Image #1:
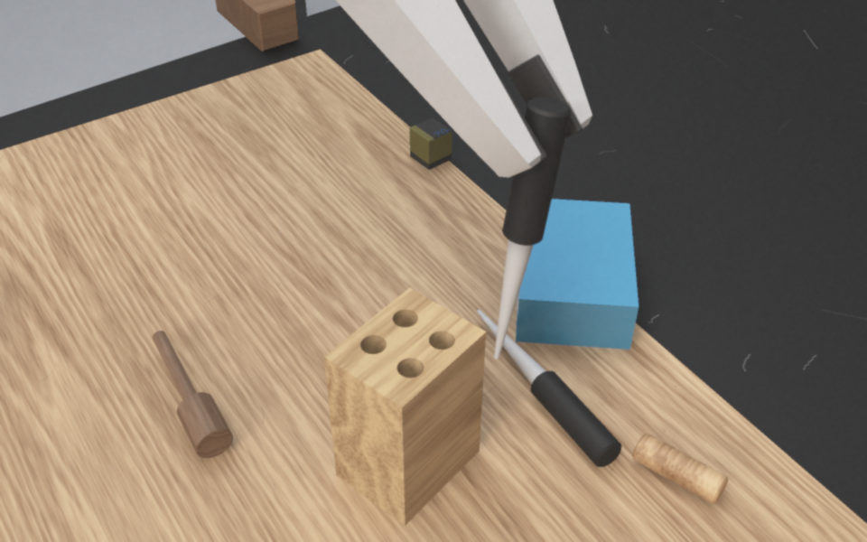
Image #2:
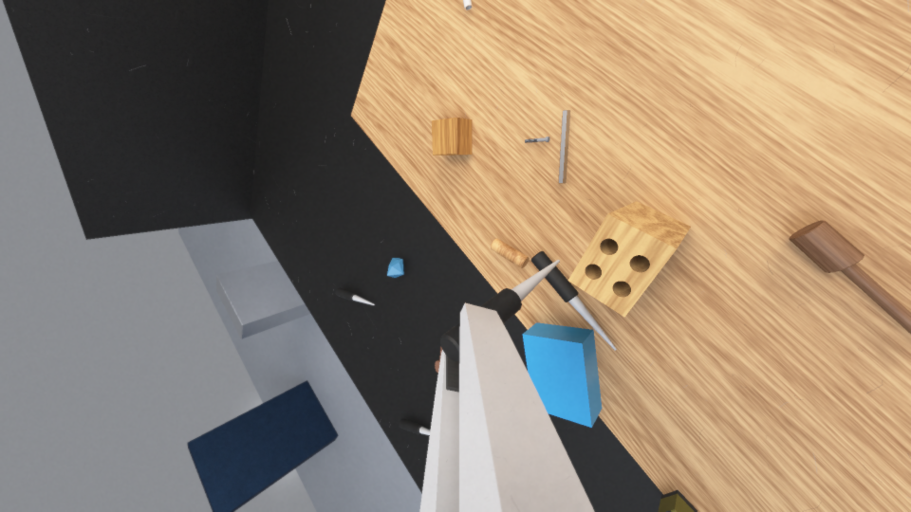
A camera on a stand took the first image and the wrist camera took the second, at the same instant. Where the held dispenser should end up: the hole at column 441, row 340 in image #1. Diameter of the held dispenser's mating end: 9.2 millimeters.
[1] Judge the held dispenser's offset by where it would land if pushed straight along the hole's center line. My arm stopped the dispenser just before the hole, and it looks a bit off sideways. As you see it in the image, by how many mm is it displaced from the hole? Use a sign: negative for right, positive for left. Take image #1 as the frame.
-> -20.6 mm
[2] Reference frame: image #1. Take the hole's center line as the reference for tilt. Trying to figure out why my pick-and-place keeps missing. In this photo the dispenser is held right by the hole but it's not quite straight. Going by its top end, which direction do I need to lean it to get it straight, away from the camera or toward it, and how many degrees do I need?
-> Toward the camera, 9.5°
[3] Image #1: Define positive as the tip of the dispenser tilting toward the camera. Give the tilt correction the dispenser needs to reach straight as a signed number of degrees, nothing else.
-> -9.5
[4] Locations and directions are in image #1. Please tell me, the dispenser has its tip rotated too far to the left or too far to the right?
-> Too far to the left.
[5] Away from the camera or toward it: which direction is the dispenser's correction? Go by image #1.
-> Away from the camera.
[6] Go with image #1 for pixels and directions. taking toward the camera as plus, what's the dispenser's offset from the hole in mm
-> +7.9 mm
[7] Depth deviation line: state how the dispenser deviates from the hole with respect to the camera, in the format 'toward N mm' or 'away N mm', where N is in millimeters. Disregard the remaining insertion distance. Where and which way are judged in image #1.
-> toward 7.9 mm
